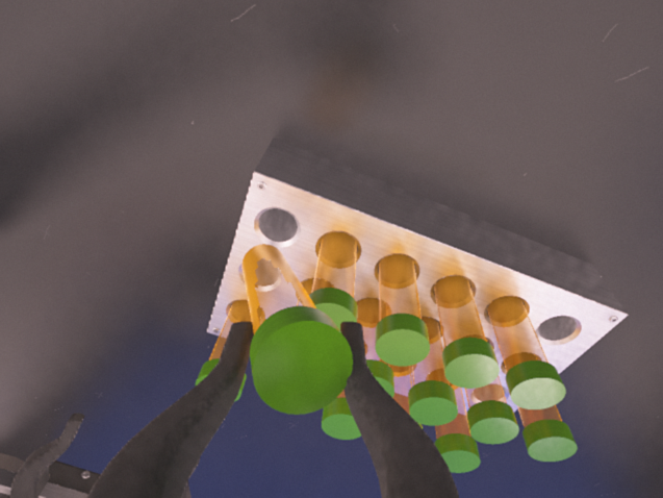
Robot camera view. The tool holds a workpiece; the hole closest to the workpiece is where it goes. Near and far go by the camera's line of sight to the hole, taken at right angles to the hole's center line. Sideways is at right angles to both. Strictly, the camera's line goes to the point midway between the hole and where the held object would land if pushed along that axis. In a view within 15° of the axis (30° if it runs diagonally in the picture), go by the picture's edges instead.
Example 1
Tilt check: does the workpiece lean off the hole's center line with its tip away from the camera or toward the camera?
away
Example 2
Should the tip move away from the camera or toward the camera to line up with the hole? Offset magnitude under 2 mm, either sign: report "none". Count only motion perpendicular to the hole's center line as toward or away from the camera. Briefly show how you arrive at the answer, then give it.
Tip at (263, 264), hole at (277, 227)
Gap along the axis ≈ 31.8 mm
Pushed straight in, it lands at (277, 227)
Its miss has a component of 0.1 px toward the camera
Scale that way ≈ 1.58 px/mm
Offset = 0.1 / 1.58 = 0.1 mm
Final answer: none
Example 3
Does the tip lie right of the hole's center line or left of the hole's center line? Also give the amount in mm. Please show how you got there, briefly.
Tip at (263, 264), hole at (277, 227)
Gap along the axis ≈ 31.8 mm
Pushed straight in, it lands at (277, 227)
Its miss has a component of 0.0 px left
Scale that way ≈ 1.93 px/mm
Offset = 0.0 / 1.93 = 0.0 mm
Final answer: 0.0 mm
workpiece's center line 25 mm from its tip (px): (269, 279)
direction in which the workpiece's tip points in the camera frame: [-0.25, -0.21, 0.94]
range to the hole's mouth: 21.5 cm
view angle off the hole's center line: 34 degrees
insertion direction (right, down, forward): [0.09, -0.57, 0.81]
